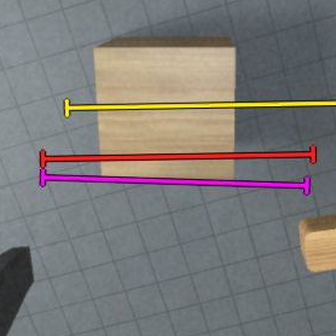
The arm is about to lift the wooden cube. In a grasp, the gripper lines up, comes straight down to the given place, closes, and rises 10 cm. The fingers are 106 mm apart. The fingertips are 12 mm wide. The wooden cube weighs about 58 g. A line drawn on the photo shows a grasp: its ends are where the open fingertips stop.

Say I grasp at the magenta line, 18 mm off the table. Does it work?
No
